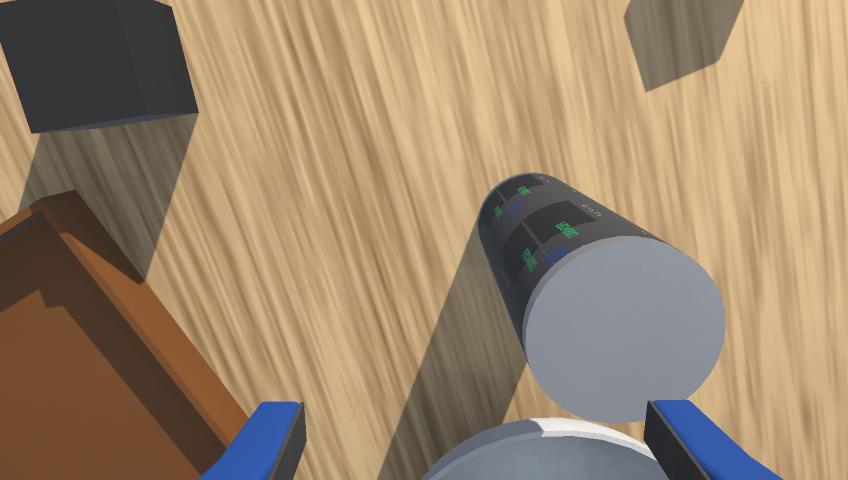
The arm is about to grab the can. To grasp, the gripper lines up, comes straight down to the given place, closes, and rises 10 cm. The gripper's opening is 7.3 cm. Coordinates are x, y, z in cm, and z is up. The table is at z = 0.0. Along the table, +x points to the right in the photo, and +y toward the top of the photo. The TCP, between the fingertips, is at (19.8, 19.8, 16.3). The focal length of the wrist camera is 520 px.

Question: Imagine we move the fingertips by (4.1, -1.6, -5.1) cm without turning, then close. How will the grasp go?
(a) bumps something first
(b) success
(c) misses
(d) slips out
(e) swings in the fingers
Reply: d

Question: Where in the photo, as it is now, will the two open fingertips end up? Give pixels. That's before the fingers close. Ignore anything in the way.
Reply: (473, 369) and (703, 368)

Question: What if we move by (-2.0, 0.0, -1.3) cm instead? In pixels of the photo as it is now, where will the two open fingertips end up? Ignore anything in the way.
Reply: (236, 388) and (540, 387)

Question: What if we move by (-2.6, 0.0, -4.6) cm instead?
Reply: (254, 330) and (496, 329)

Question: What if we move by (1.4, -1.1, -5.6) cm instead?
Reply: (388, 349) and (613, 348)
